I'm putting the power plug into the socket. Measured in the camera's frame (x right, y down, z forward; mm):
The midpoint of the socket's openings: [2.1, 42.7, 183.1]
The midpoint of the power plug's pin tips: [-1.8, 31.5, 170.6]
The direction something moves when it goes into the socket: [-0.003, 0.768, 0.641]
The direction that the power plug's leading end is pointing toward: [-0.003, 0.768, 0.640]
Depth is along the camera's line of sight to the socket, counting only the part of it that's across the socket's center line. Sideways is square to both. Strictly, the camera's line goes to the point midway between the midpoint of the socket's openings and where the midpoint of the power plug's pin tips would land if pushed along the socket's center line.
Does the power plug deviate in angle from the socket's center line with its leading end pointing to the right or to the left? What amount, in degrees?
0 degrees
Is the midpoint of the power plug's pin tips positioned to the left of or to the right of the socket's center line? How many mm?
Left, 3.9 mm
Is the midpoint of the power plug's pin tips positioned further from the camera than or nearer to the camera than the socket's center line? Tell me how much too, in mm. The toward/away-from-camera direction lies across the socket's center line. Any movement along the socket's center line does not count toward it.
Nearer, 2.3 mm
